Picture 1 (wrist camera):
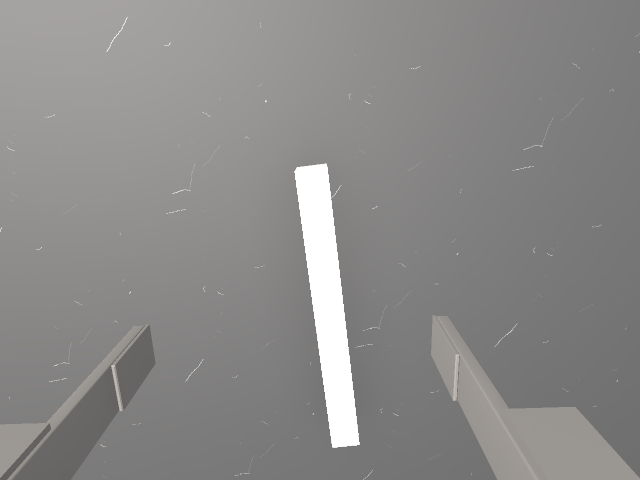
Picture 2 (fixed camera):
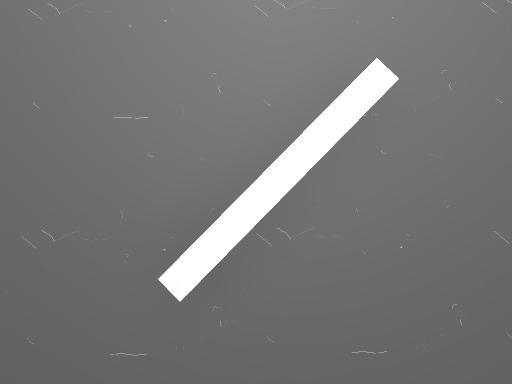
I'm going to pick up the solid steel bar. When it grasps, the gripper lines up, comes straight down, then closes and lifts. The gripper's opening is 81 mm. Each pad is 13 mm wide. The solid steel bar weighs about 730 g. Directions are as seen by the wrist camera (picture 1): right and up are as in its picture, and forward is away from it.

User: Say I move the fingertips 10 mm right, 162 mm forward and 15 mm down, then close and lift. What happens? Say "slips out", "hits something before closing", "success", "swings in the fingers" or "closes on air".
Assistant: success
